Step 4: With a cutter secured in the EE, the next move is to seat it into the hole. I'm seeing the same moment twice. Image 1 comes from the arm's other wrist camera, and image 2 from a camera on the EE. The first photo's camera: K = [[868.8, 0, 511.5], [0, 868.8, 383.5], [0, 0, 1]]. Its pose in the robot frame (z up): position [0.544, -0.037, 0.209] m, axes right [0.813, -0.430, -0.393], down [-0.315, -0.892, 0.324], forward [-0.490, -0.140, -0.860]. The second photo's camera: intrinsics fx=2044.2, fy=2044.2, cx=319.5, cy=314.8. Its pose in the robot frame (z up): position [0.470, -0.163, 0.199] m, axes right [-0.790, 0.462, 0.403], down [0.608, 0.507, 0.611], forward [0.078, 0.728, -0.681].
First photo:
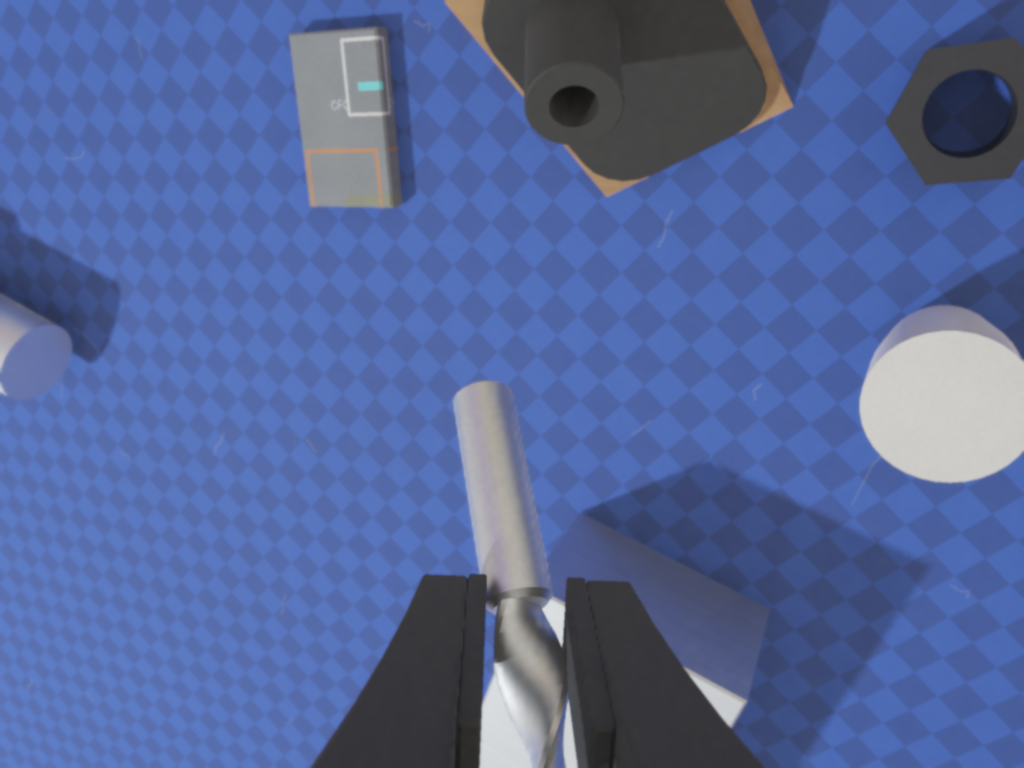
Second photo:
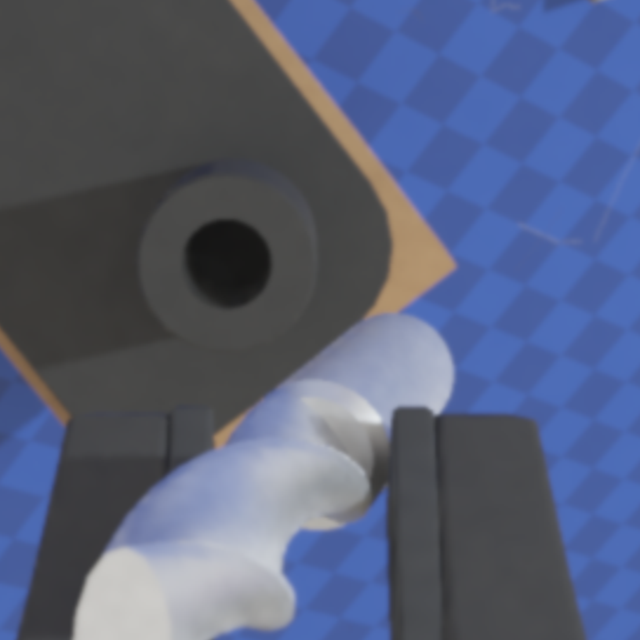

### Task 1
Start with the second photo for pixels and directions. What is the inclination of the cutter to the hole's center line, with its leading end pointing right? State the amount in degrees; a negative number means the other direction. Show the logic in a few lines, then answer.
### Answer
Leading end at (394, 371)
50 mm back along its center line: (240, 533)
If it were straight, that would be at (441, 548)
The difference has a component of 200.5 px left
At about 21.28 px/mm, that's 200.5 / 21.28 = 9.4 mm
Its back end leans asin(9.4 / 50) = 11° that way, so its leading end points right
Answer: 11

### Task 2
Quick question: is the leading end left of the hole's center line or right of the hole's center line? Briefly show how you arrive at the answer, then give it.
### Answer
Leading end at (394, 371), hole at (226, 263)
Gap along the axis ≈ 64.9 mm
Pushed straight in, it lands at (366, 266)
Its miss has a component of 139.8 px right
Scale that way ≈ 9.76 px/mm
Offset = 139.8 / 9.76 = 14.3 mm
Answer: Right
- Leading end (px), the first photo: (482, 393)
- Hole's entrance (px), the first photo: (574, 106)
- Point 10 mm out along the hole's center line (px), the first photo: (575, 142)
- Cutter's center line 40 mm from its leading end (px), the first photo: (532, 675)
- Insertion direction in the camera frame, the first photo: [0.02, -0.82, 0.57]
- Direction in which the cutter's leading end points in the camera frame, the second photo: [0.18, -0.13, 0.98]
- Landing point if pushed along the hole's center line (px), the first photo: (496, 101)
